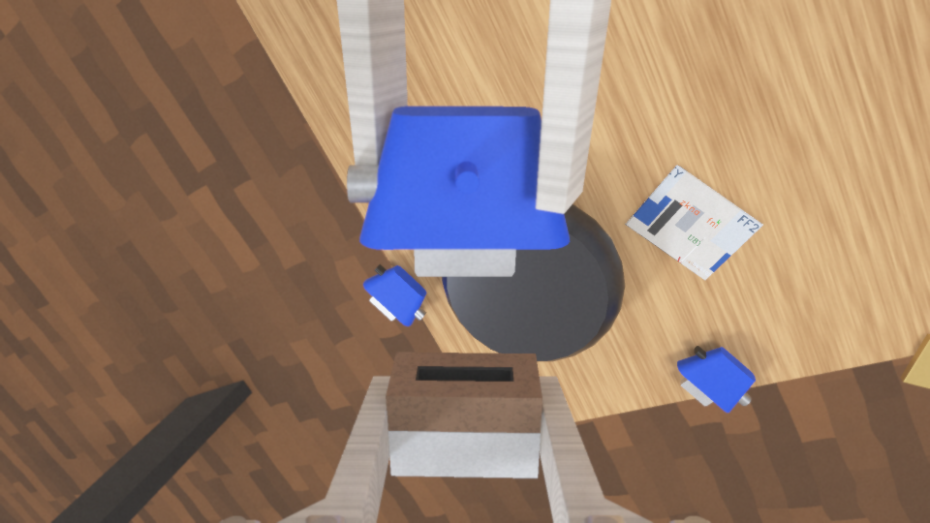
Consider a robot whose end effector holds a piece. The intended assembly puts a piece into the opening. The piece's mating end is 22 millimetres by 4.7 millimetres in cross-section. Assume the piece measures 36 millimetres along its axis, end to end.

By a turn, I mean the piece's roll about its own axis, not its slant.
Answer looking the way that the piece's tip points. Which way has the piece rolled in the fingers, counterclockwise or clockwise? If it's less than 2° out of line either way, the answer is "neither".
Counterclockwise

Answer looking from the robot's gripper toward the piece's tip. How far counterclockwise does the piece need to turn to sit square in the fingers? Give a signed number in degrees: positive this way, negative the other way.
-26.2
